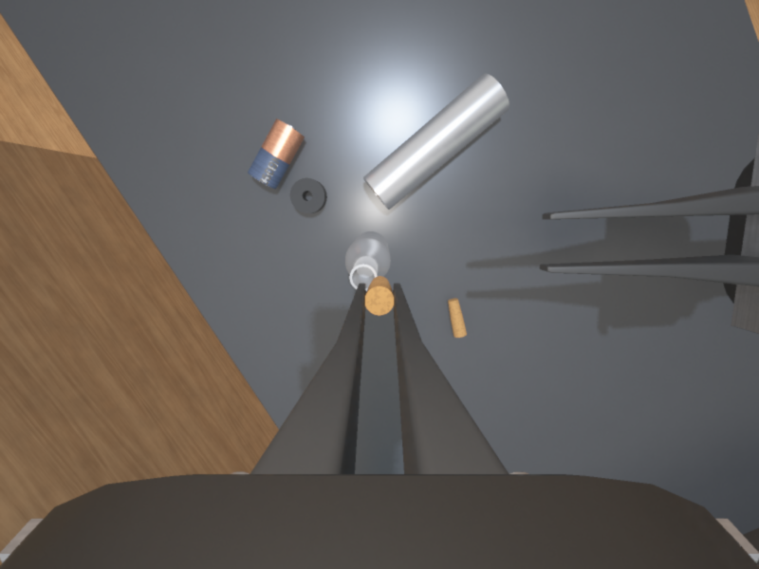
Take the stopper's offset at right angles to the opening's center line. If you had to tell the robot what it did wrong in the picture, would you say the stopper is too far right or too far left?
I'd say it's too far right.

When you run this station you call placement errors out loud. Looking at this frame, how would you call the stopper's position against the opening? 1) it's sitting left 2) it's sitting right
2

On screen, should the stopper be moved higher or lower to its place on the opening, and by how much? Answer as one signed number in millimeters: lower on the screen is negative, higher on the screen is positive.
+1.2 mm

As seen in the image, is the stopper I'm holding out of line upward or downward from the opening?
downward

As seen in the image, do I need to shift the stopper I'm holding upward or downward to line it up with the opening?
upward
